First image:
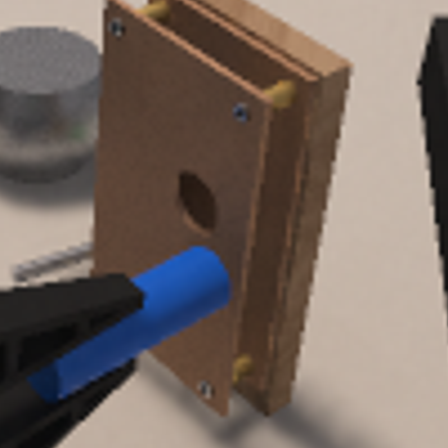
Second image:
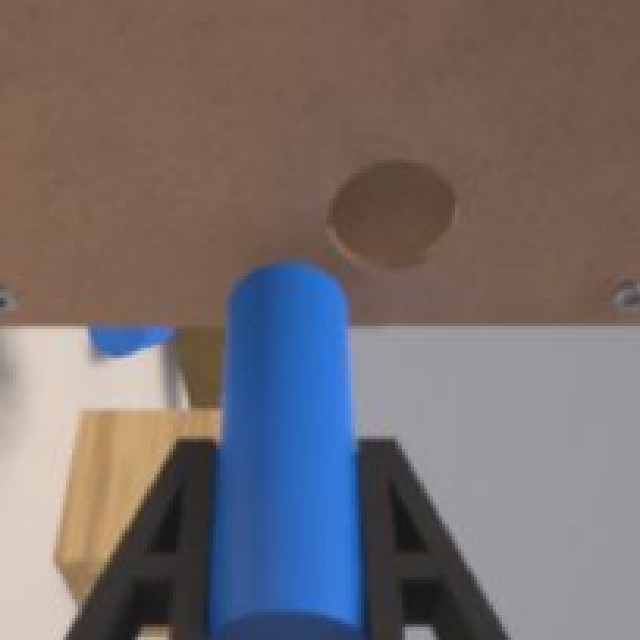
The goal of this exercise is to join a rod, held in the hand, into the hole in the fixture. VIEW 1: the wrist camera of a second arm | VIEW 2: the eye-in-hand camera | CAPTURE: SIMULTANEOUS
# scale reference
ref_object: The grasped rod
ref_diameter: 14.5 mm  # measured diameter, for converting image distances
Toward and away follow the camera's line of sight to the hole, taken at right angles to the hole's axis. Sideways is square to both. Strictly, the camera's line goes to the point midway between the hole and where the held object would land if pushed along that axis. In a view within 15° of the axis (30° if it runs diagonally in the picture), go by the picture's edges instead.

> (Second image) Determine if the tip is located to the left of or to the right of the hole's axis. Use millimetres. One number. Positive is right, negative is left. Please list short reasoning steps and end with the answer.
Tip at (286, 310), hole at (392, 219)
Gap along the axis ≈ 3.8 mm
Pushed straight in, it lands at (287, 289)
Its miss has a component of 107.5 px left
Scale that way ≈ 8.35 px/mm
Offset = 107.5 / 8.35 = 12.9 mm
Answer: -12.9

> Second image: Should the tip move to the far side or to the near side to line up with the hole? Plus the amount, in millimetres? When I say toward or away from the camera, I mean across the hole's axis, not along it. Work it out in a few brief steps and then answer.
The second image: tip at (286, 310), hole at (392, 219)
The first image: tip at (208, 277), hole at (194, 202)
Let g be the gap along the axis, d the offset away from the second image's camera, and s the offset to the right in the second image
s ≈ -12.9 mm
In the second image it looks 8.8 mm out along the axis: 0.58 g + 0.81 d + 0.09 s = 8.8
In the first image it looks 4.5 mm out along the axis: 0.83 g - 0.4 d - 0.4 s = 4.5
Solving: g = 3.8 mm, d = 9.6 mm
Answer: 9.6 mm to the near side

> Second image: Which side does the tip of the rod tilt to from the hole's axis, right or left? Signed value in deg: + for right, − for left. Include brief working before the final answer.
Tip at (286, 310)
30 mm back along its center line: (286, 509)
If it were straight, that would be at (282, 509)
The difference has a component of 4.2 px right
At about 9.88 px/mm, that's 4.2 / 9.88 = 0.4 mm
Its back end leans asin(0.4 / 30) = 1° that way, so its tip points left
Answer: -1

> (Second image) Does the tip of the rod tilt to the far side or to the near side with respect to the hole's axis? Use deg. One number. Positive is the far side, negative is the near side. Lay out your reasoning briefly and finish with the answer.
If it were straight, the rod would be seen about 41° from end-on
It's seen about 41° from end-on
Its back end leans 41 - 41 = 0°
Answer: 0
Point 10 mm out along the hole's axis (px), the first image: (160, 219)
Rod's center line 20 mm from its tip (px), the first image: (138, 314)
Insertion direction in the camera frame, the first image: [0.75, -0.31, 0.58]
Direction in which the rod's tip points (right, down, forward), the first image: [0.75, -0.30, 0.59]
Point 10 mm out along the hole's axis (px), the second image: (398, 275)
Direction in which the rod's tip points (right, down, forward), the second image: [0.00, -0.80, 0.60]
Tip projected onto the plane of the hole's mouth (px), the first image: (221, 270)

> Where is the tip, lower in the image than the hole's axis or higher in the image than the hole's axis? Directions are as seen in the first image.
Lower

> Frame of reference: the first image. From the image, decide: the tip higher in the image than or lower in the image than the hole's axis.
Lower
